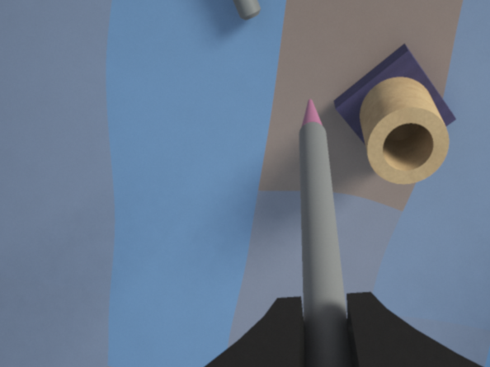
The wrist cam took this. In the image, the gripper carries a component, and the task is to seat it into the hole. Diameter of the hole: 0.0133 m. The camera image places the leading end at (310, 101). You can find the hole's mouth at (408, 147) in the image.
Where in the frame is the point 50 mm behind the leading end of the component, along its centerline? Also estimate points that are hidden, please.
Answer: (317, 204)
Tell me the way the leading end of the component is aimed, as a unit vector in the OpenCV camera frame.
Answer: [-0.04, -0.63, 0.77]
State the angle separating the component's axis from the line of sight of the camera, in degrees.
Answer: 21°
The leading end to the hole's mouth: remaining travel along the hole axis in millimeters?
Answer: 0 mm
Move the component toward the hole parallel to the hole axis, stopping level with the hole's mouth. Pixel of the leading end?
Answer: (310, 101)
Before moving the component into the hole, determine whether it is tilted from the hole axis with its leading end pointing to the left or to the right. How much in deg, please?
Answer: 0°
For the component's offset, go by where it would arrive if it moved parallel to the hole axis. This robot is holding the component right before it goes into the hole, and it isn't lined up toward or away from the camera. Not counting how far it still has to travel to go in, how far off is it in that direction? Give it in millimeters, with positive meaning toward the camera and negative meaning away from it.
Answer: +19 mm
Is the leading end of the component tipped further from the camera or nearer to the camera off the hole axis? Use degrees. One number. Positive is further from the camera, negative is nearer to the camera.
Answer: 0
